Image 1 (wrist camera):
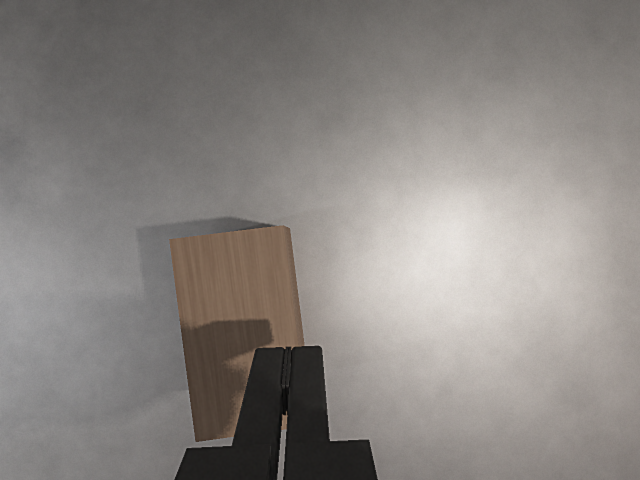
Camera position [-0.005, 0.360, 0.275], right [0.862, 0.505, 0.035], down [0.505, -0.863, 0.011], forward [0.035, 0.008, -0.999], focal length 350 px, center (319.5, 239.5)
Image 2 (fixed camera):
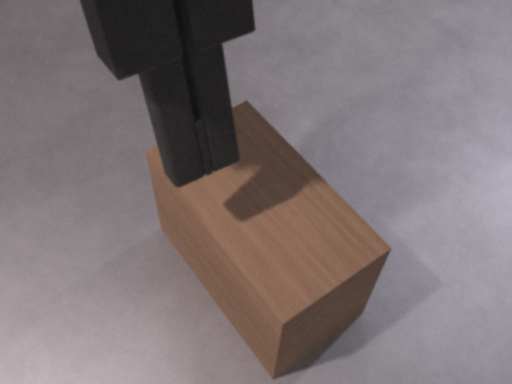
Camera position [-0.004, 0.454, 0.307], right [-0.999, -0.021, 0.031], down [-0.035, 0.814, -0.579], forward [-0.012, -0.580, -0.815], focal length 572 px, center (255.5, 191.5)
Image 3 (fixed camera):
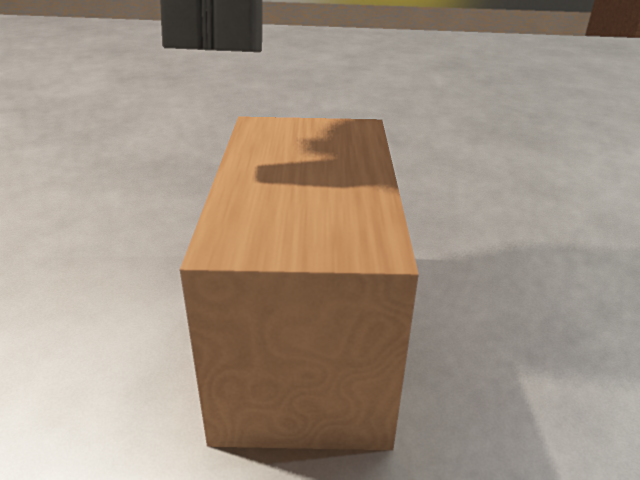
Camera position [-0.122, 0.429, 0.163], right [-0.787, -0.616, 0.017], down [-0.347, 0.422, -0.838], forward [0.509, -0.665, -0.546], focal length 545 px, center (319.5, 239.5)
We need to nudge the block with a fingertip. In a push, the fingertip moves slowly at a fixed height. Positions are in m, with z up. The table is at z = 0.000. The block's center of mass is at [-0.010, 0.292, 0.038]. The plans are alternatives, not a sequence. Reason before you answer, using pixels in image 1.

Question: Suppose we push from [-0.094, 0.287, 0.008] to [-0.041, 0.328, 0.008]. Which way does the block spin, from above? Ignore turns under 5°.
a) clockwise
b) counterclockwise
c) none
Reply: Center of mass: [250, 318]
Path: [156, 260] to [245, 248]
Looking along the push, its line passes 0.046 m left of the center of mass.
Pushing on the left turns it clockwise.
Answer: a

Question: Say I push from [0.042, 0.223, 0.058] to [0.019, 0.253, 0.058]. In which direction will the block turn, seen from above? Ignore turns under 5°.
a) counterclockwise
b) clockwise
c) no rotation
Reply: Center of mass: [250, 318]
Path: [261, 463] to [254, 404]
Looking along the push, its line passes 0.001 m left of the center of mass.
That leaves almost no lever to turn it.
Answer: c
